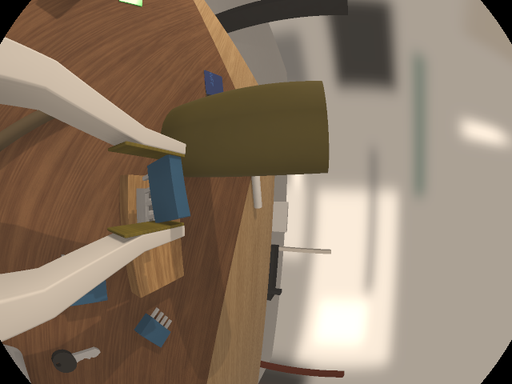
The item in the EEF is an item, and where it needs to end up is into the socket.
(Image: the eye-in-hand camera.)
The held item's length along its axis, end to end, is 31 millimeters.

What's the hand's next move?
Swing the item's back end 14 degrees down in the image and 3 degrees farther from the camera, pivoting on its leading end. Move the item 9.7 mm down in the image and 8.8 mm farther from the camera. Then slide it straight in.
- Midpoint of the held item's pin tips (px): (146, 197)
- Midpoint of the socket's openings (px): (151, 214)
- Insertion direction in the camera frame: [-0.94, -0.01, 0.34]
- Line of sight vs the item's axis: 36 degrees
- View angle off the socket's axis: 38 degrees
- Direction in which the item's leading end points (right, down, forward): [-0.91, 0.23, 0.35]
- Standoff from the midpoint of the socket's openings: 4.4 mm
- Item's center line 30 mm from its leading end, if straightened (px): (180, 200)
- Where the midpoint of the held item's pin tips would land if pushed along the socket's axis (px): (142, 197)
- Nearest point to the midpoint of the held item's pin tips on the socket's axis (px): (155, 214)
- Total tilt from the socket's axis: 14 degrees
